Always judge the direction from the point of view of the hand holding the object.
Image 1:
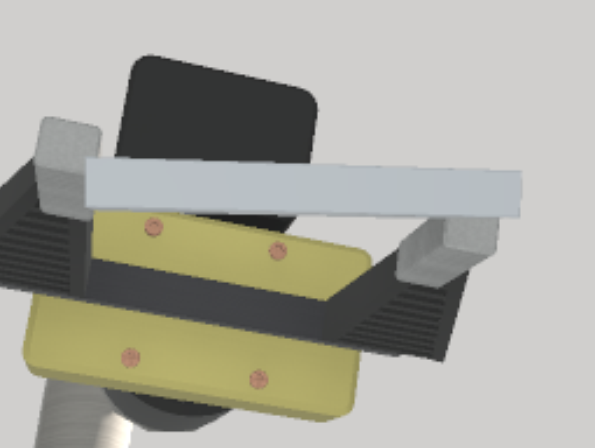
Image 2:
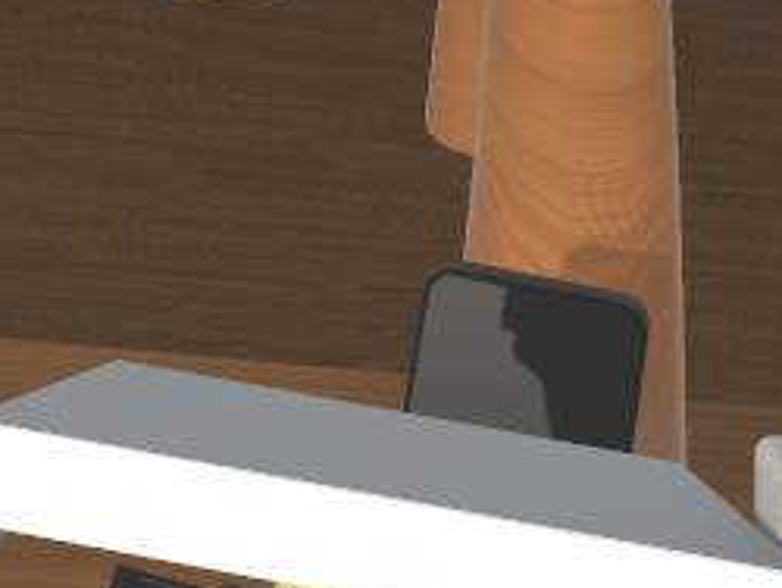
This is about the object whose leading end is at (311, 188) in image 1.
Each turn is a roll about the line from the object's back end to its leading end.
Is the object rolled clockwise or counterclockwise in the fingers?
Clockwise

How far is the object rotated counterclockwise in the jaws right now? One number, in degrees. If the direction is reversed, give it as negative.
-10

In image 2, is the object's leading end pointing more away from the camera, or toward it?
Away
